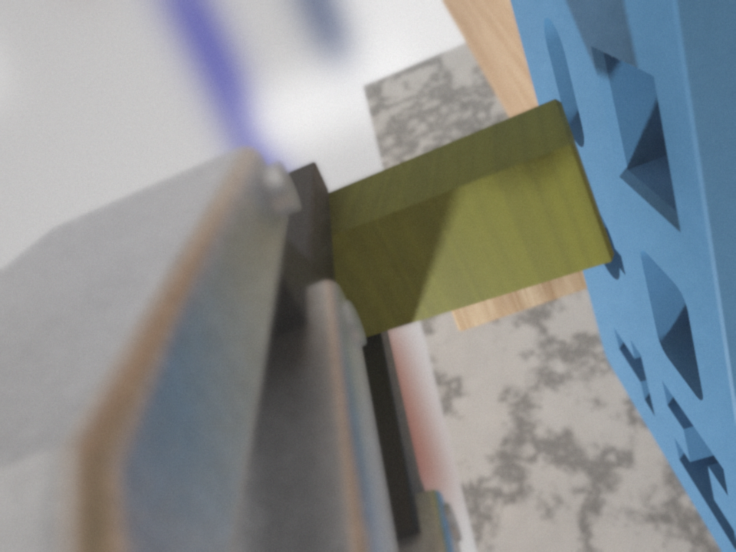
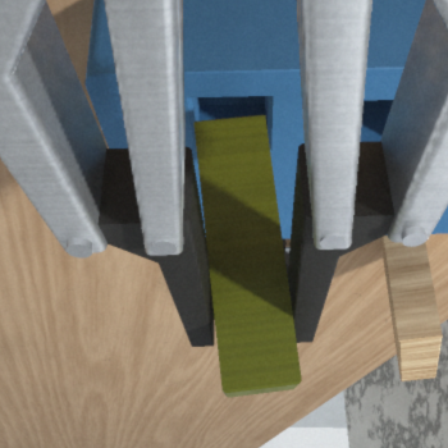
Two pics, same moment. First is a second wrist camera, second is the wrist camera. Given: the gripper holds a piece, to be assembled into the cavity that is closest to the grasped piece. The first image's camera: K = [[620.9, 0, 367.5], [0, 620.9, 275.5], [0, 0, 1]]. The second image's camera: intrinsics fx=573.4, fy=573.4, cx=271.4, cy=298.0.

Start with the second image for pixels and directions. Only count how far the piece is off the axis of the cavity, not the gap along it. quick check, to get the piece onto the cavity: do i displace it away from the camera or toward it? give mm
away from the camera, 8.3 mm

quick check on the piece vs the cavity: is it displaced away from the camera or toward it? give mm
toward the camera, 8.3 mm

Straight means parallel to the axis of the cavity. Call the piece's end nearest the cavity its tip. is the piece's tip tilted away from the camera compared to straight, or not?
no

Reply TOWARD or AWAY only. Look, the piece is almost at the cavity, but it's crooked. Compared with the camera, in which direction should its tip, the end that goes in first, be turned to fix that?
AWAY

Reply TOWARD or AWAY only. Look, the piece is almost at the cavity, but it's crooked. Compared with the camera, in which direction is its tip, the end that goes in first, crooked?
TOWARD

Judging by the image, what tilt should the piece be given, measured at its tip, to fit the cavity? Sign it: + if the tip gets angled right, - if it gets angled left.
5°

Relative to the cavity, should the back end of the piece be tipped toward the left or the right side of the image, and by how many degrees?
Toward the left side, 5 degrees

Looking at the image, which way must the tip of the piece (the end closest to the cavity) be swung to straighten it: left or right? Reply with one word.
right
